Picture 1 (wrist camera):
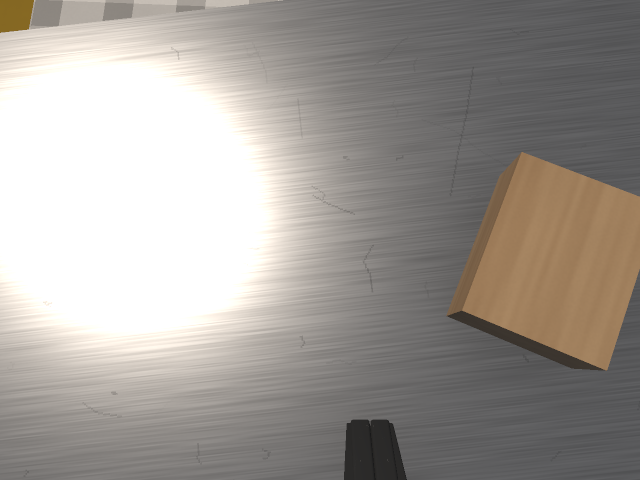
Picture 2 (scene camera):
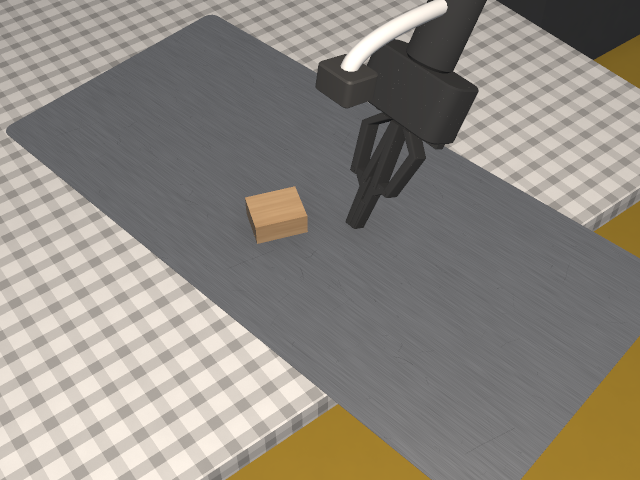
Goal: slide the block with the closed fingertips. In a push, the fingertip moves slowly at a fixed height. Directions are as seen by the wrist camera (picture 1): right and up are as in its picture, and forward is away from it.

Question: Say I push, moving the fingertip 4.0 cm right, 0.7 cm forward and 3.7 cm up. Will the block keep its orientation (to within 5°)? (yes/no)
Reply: yes

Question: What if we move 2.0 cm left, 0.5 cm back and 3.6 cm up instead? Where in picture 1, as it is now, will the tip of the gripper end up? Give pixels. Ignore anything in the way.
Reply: [301, 324]

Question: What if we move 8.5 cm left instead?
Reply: [82, 442]

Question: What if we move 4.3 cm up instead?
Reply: [369, 297]
